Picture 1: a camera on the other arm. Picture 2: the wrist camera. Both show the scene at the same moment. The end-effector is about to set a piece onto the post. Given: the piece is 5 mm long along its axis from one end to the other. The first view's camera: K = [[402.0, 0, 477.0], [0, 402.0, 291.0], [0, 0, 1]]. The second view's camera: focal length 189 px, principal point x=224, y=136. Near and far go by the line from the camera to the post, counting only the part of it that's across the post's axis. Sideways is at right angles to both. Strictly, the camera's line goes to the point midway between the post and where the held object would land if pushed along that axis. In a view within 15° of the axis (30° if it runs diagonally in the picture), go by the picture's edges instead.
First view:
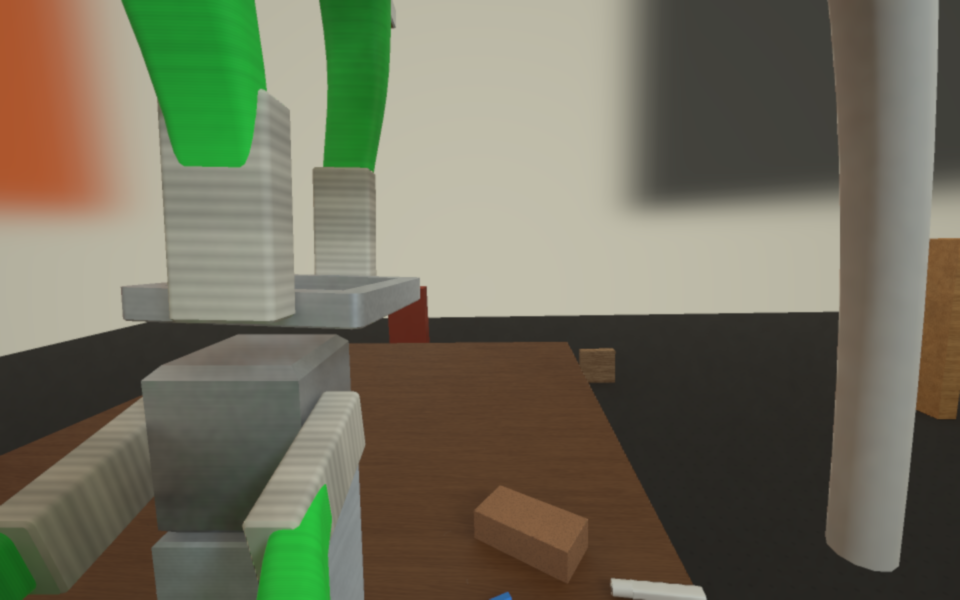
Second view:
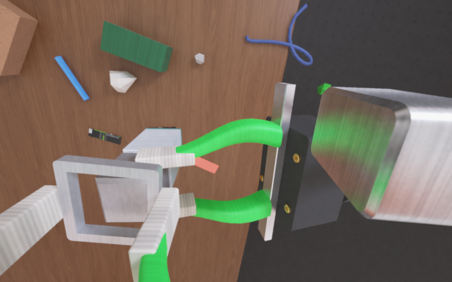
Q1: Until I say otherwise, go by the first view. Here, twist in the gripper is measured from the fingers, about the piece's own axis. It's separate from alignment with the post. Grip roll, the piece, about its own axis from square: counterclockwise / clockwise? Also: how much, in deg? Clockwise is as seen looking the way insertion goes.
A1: clockwise, 5.2°
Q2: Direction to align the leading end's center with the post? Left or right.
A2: left
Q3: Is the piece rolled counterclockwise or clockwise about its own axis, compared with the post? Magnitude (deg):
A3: clockwise, 5.2°
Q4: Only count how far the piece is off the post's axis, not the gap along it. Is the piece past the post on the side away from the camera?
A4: No
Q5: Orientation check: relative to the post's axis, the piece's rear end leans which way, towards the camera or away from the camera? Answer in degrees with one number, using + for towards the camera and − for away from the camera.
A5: -1.2
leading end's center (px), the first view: x=302, y=307
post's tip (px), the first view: x=260, y=347
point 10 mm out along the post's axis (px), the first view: x=257, y=297
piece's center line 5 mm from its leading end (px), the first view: x=301, y=281
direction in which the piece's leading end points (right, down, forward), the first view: [-0.02, 0.99, 0.10]
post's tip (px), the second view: x=126, y=203
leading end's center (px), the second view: x=116, y=199
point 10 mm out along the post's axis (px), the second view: x=115, y=220
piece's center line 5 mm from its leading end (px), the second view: x=110, y=207
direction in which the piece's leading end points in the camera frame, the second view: [-0.01, -0.33, 0.94]
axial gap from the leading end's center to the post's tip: 8.1 mm
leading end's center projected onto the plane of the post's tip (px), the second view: x=125, y=187
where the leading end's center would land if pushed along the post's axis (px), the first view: x=304, y=349
